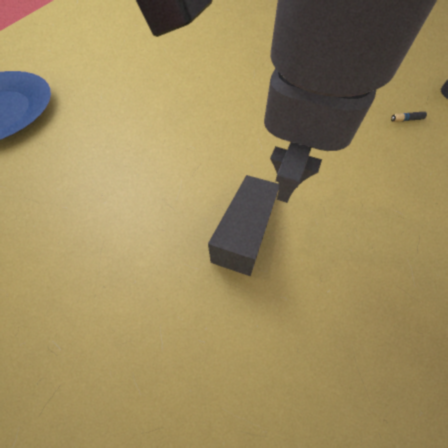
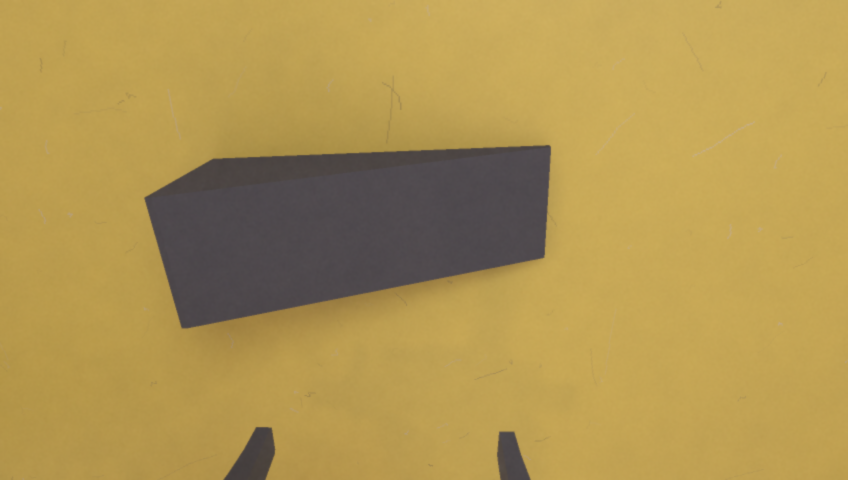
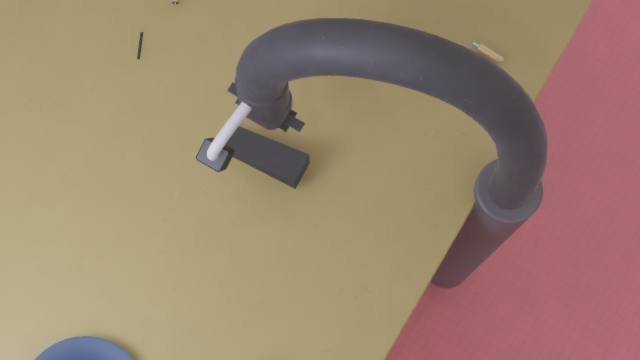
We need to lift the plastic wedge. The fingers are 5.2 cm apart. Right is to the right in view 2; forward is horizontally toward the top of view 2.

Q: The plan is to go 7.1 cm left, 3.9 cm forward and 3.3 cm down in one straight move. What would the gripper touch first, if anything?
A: Nothing
